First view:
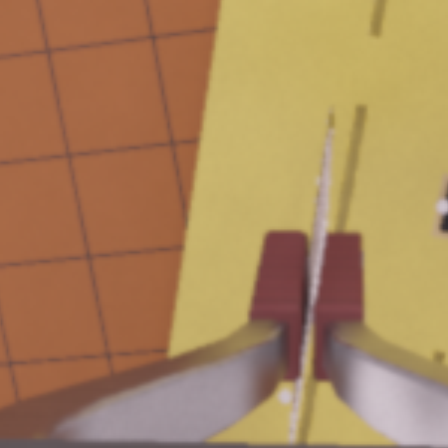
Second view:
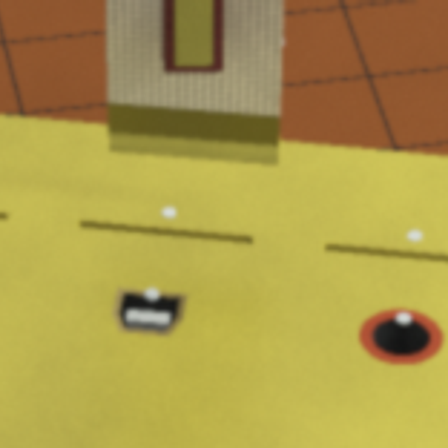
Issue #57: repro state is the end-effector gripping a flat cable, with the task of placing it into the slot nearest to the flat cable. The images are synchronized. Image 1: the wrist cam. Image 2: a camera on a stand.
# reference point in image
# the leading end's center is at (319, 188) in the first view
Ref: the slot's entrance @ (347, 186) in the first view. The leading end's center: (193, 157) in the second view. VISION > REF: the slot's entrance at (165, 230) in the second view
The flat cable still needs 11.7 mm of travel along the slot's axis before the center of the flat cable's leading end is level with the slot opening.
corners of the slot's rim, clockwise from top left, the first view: (356, 105), (367, 107), (339, 265), (328, 263)
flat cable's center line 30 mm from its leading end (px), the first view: (310, 294)
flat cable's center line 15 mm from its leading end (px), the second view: (193, 82)
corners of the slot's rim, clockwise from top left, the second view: (79, 218), (253, 235), (252, 242), (77, 225)
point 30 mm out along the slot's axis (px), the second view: (167, 71)
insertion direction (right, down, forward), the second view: [-0.02, 0.69, 0.73]
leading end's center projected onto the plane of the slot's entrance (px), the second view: (192, 217)
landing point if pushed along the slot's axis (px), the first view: (328, 159)
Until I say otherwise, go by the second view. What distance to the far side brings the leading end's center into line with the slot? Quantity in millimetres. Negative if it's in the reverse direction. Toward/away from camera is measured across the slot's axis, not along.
-3.1
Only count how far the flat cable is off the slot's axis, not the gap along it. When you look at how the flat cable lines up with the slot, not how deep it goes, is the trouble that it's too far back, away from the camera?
Yes
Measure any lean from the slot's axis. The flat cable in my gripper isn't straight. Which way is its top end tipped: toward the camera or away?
Toward the camera.
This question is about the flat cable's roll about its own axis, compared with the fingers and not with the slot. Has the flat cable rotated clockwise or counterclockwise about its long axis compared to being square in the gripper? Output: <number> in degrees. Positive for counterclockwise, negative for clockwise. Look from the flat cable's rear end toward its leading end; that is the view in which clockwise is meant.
-8
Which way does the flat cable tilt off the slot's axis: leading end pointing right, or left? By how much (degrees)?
right, 1°
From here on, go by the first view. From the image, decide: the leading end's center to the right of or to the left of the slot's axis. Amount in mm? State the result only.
left, 3.9 mm
